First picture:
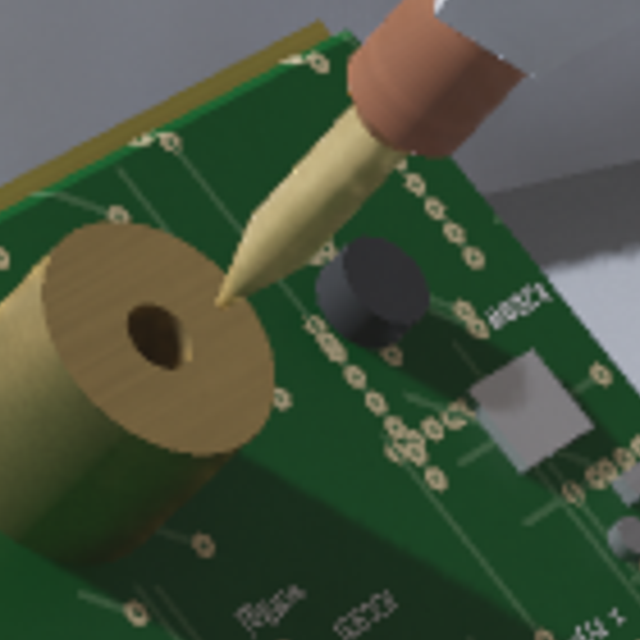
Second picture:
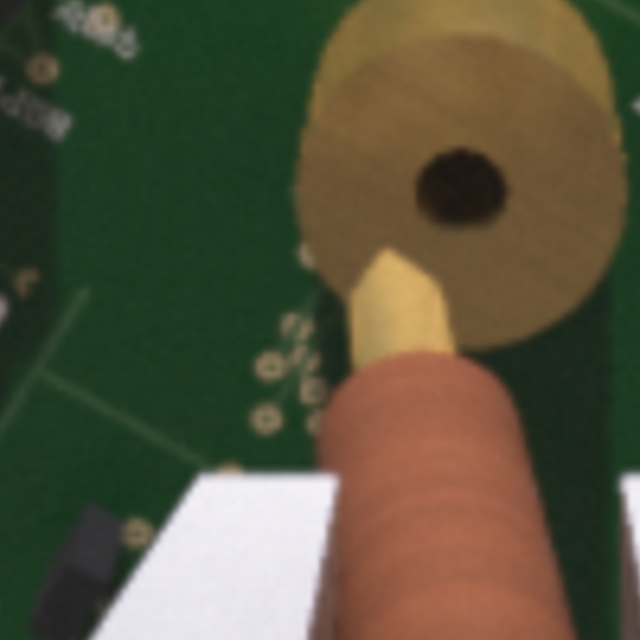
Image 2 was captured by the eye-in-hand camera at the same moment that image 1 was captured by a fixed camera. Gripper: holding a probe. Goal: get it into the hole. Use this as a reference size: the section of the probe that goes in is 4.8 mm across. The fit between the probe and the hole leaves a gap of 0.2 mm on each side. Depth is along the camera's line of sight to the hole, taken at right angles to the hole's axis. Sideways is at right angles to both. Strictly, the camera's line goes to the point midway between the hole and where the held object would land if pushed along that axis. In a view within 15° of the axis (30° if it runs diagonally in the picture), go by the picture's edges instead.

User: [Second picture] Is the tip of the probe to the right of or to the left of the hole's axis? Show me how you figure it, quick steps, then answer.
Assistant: Tip at [386, 256], hole at [461, 193]
Gap along the axis ≈ 9.1 mm
Pushed straight in, it lands at [392, 193]
Its miss has a component of 68.2 px to the left
Scale that way ≈ 17.69 px/mm
Offset = 68.2 / 17.69 = 3.9 mm
Answer: left
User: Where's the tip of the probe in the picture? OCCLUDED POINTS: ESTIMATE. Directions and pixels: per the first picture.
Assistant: [220, 304]
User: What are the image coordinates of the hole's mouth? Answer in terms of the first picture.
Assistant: [159, 336]
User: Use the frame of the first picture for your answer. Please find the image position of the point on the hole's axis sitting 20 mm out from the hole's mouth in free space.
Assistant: [318, 176]
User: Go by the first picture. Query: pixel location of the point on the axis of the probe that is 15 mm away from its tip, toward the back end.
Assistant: [346, 167]
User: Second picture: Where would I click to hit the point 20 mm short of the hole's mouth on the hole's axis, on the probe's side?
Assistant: [458, 343]
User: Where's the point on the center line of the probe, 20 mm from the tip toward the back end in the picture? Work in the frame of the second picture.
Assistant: [415, 428]
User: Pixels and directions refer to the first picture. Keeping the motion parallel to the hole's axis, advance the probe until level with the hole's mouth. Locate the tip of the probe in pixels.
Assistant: [149, 376]
